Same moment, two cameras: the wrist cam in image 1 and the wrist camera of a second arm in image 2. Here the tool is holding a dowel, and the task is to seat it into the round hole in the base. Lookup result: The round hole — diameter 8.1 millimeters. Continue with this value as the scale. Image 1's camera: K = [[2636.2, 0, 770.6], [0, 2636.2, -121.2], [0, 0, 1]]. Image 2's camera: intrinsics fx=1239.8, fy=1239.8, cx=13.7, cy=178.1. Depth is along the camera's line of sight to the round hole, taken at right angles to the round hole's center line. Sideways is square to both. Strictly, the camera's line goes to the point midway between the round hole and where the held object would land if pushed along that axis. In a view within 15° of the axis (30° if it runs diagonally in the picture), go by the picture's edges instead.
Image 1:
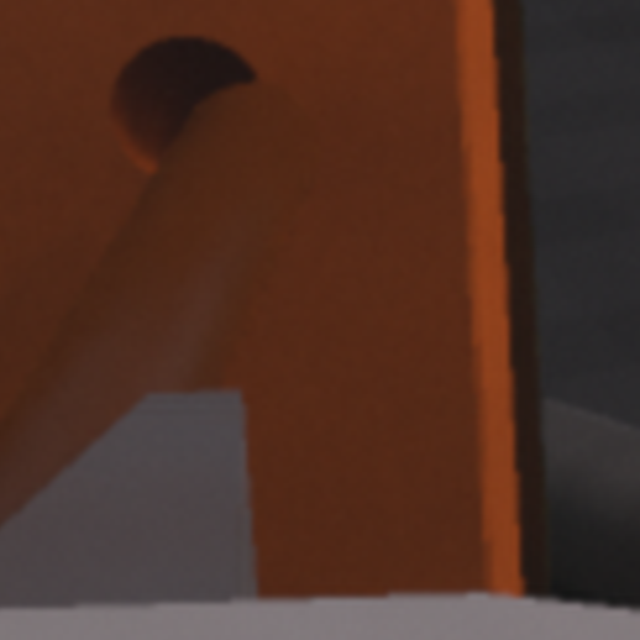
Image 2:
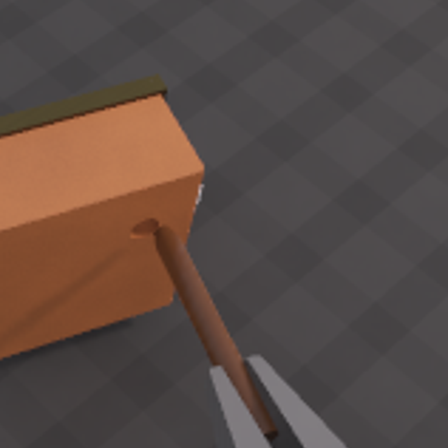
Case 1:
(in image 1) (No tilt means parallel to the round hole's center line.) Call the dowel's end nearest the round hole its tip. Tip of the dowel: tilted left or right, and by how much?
Right by 2°

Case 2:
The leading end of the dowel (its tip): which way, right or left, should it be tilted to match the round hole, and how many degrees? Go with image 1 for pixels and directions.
Left, 2°

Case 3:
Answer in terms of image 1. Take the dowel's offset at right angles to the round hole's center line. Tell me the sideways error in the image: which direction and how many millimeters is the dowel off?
Right, 4 mm

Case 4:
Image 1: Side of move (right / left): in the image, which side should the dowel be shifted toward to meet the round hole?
Left

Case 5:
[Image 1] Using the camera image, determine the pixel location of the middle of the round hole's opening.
[188, 110]

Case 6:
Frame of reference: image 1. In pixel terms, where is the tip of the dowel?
[264, 125]

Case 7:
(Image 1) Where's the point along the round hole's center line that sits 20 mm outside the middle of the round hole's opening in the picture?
[119, 245]

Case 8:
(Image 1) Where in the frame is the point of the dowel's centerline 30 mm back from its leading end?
[141, 355]

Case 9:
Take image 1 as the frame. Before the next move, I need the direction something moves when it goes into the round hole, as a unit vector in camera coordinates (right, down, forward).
[-0.06, -0.22, 0.97]

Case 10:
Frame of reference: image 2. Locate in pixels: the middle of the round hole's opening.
[144, 228]

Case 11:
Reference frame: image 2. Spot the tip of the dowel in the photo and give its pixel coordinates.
[161, 230]

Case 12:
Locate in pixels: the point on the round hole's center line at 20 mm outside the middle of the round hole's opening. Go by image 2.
[177, 289]

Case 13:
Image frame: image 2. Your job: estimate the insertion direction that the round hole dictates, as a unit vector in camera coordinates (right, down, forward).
[-0.36, -0.75, 0.56]

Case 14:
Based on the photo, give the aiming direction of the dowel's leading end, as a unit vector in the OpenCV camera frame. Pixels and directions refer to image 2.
[-0.32, -0.76, 0.57]

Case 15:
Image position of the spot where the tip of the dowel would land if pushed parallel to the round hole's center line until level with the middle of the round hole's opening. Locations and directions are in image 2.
[158, 225]

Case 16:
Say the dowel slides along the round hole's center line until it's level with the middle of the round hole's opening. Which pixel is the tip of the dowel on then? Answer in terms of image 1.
[269, 113]

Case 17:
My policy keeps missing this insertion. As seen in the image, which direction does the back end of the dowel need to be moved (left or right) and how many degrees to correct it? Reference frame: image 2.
Right, 2 degrees

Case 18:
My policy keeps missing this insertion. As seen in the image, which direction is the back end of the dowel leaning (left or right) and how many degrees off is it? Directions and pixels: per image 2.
Left, 2 degrees
